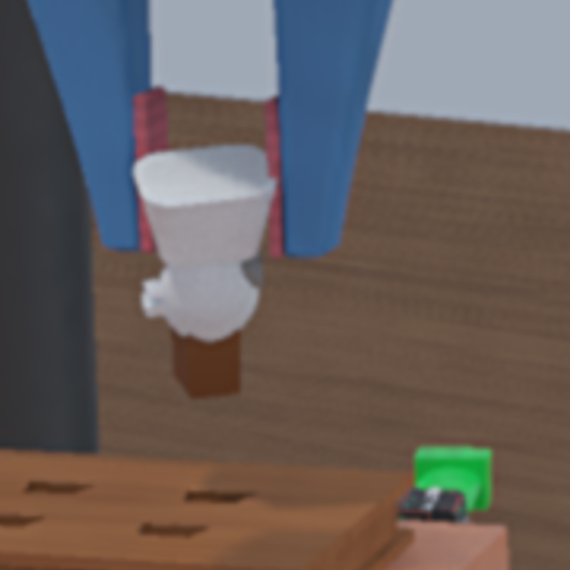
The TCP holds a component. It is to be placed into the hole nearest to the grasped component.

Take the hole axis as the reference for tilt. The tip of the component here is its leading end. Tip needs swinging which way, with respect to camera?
Toward the camera.
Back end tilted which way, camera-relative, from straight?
Toward the camera.
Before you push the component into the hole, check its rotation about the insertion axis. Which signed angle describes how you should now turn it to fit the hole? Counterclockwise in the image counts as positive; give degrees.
-30°
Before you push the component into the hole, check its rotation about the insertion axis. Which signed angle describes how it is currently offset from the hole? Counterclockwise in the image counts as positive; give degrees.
+30°
